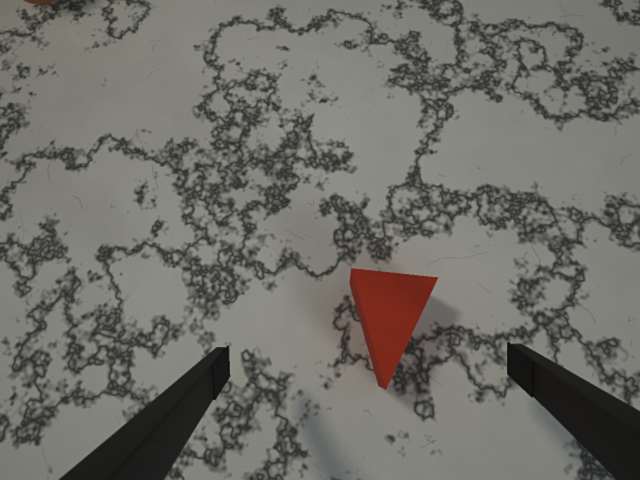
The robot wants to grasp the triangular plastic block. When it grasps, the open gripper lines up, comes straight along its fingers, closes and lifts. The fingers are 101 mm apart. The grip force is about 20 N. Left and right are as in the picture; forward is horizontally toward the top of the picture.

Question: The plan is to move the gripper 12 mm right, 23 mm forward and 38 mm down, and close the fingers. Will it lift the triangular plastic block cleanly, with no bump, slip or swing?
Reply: Yes
